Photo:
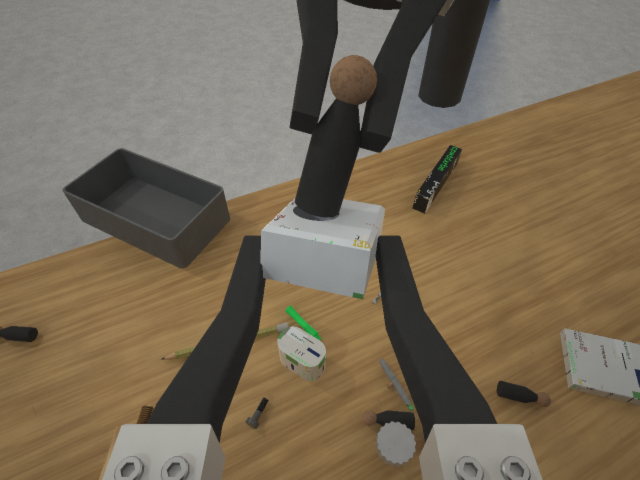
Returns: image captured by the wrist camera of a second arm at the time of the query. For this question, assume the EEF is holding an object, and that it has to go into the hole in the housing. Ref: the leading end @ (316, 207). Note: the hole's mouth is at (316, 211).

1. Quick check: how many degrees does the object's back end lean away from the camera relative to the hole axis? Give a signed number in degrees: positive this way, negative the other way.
-1
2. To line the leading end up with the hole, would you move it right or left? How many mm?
0.0 mm
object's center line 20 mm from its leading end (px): (335, 142)
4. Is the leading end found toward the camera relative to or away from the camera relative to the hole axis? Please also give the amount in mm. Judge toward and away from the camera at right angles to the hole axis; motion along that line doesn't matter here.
0.1 mm toward
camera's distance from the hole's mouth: 12.0 cm
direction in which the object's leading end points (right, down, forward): [-0.27, 0.87, 0.42]
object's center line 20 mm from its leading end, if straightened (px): (322, 140)
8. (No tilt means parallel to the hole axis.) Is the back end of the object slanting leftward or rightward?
It slants rightward.
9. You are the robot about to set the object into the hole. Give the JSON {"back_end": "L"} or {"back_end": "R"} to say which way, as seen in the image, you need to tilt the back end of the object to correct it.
{"back_end": "L"}
